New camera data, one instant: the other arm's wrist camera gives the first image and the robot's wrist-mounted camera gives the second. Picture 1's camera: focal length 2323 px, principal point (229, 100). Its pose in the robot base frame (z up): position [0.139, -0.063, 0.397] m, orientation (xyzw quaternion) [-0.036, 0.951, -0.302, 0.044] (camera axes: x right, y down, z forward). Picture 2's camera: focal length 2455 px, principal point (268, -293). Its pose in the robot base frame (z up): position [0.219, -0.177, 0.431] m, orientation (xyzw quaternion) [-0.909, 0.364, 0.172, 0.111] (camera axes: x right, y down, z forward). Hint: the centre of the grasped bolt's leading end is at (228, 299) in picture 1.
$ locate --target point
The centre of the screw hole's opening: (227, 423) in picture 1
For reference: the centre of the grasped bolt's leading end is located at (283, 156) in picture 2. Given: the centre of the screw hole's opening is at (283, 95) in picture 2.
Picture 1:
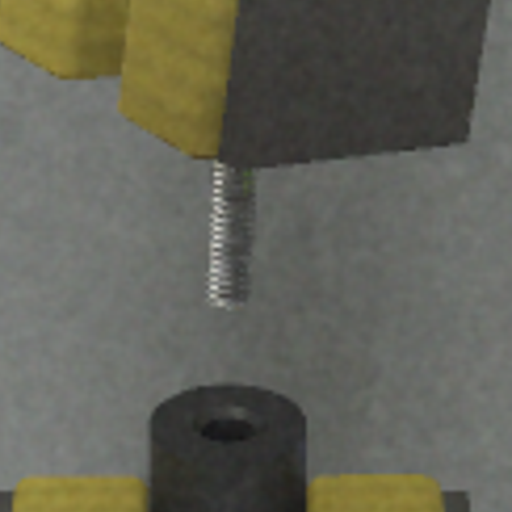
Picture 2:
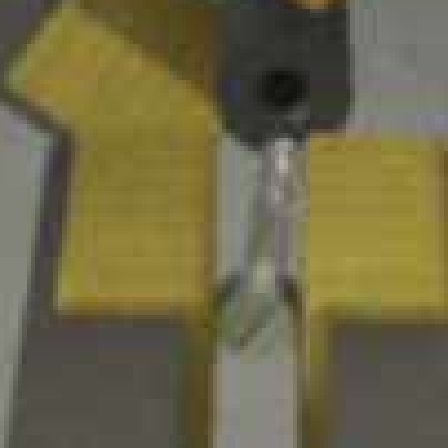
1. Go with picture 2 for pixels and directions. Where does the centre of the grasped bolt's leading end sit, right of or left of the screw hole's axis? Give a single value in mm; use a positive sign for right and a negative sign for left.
0.0

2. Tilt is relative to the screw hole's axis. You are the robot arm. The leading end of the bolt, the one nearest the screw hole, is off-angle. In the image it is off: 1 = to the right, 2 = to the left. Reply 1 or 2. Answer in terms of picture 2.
1

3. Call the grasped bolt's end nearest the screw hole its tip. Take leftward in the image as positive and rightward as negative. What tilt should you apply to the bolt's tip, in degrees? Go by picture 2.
4°

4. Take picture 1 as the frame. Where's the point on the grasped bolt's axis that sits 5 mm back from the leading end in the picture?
(231, 234)

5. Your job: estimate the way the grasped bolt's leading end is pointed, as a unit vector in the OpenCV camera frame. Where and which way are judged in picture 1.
[-0.04, 0.89, 0.45]

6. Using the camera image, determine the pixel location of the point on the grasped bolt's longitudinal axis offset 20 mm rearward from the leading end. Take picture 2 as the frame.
(260, 302)

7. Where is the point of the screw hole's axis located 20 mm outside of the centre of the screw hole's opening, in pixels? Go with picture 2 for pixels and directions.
(284, 227)

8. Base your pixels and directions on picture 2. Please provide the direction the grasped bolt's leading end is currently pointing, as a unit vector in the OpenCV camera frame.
[0.08, -0.31, 0.95]

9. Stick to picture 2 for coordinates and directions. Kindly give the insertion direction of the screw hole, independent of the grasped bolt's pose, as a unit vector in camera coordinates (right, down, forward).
[0.00, -0.31, 0.95]

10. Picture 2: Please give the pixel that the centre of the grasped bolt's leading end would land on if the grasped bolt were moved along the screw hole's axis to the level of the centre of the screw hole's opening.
(283, 96)

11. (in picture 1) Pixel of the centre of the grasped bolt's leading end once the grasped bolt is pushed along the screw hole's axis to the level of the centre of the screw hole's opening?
(228, 423)
